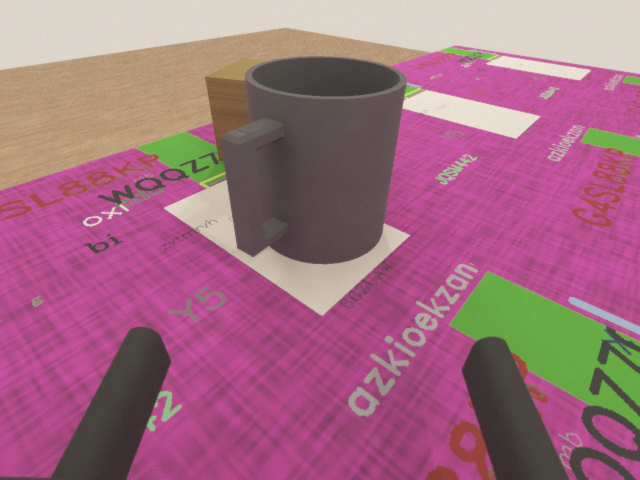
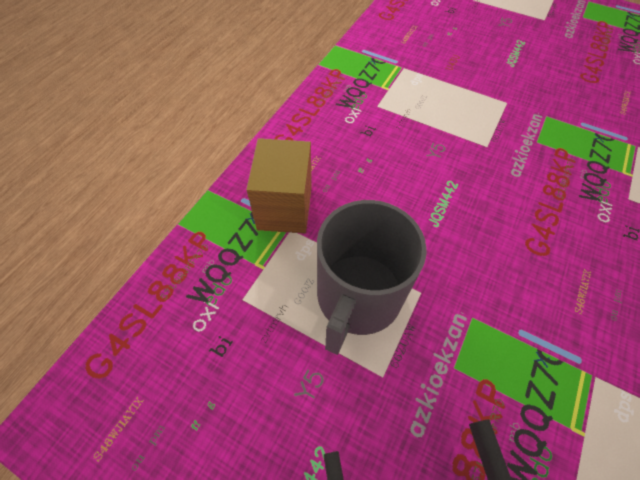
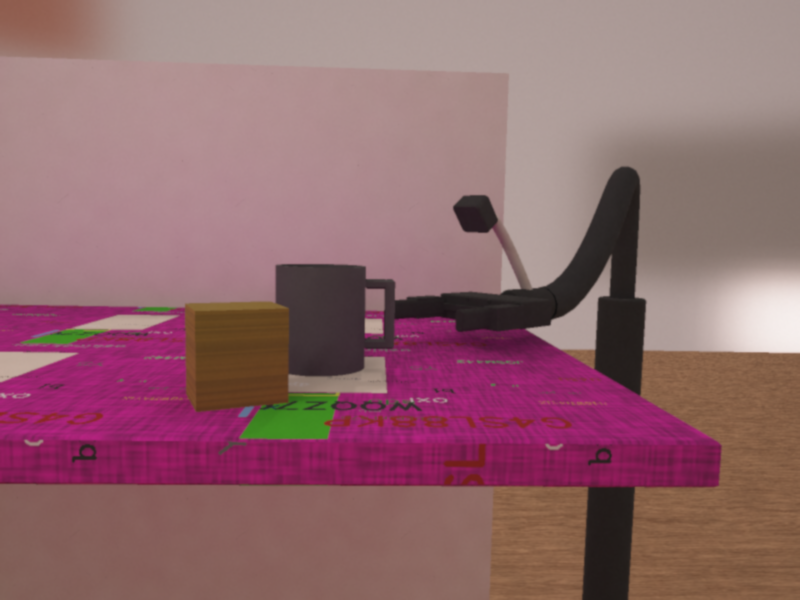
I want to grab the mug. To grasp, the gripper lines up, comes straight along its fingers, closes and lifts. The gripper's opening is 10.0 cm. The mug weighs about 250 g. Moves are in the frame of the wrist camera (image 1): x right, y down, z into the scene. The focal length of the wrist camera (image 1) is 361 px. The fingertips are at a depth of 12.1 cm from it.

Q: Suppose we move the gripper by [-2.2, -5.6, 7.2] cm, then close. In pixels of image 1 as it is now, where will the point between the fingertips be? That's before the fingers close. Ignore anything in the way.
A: [276, 204]

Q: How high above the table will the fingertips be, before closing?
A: 4.0 cm

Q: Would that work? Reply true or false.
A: true

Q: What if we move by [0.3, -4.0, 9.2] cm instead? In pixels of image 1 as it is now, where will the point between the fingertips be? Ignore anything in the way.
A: [323, 234]

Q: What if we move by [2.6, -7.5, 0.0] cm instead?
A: [395, 126]
